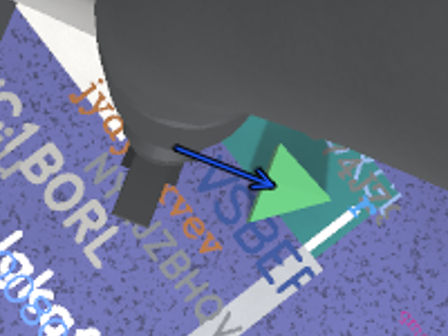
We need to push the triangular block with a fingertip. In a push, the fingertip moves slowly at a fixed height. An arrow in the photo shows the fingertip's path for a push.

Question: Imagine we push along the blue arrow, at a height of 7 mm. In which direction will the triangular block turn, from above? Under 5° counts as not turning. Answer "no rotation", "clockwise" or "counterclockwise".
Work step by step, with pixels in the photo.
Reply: The push goes from [176, 148] to [271, 185].
In the photo, it goes mostly right.
The center of mass is at [284, 189].
The push's line passes through the center of mass.
Pushing right, through the center of mass, slides it with almost no turn.
Answer: no rotation
